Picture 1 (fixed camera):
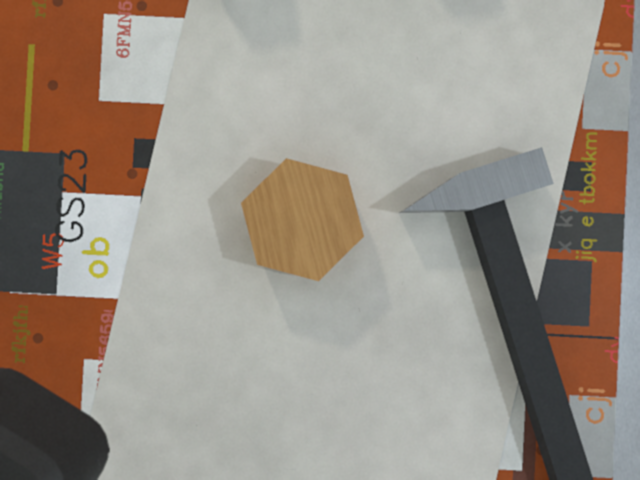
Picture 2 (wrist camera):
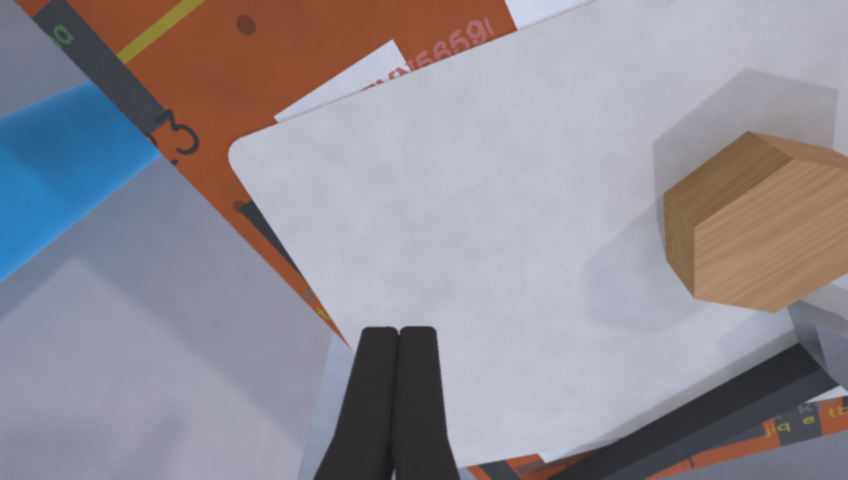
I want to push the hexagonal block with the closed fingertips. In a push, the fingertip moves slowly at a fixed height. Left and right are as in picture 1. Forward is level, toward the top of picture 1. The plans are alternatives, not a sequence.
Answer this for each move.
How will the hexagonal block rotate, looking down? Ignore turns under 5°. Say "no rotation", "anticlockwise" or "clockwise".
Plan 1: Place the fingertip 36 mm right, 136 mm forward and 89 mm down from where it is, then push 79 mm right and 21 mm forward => clockwise
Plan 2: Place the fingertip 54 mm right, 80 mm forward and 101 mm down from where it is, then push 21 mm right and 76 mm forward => clockwise
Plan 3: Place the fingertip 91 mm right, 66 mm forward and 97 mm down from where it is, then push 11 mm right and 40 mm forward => no rotation
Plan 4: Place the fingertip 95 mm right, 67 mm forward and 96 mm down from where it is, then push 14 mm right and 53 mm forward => anticlockwise
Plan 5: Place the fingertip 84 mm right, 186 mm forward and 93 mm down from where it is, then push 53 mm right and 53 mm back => clockwise
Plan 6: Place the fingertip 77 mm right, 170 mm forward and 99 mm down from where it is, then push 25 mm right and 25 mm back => clockwise
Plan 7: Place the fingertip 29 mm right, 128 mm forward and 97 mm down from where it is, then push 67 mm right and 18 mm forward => clockwise
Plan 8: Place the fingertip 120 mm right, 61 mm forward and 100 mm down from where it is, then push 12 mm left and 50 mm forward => no rotation
